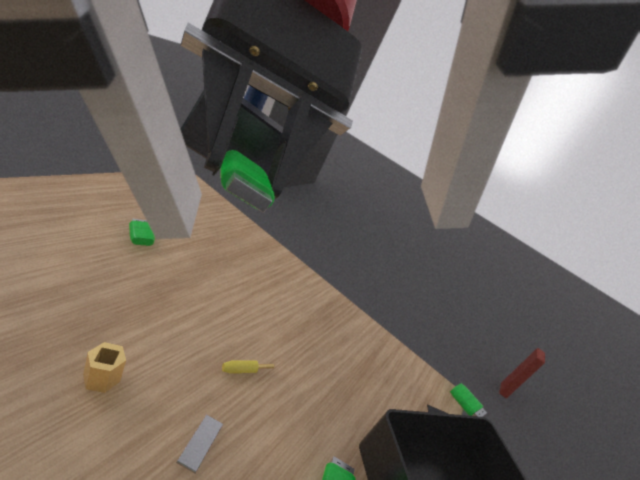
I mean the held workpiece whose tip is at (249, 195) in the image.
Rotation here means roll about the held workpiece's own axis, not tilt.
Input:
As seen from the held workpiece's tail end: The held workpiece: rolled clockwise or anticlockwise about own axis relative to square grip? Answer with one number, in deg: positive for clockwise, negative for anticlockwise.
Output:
-10
